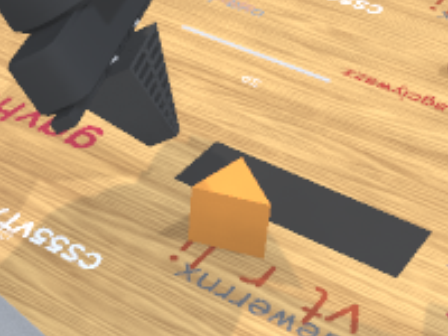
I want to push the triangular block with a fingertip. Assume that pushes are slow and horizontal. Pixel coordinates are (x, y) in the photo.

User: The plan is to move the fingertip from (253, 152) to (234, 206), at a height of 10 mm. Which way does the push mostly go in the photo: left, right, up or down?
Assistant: down

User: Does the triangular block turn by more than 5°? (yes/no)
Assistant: no
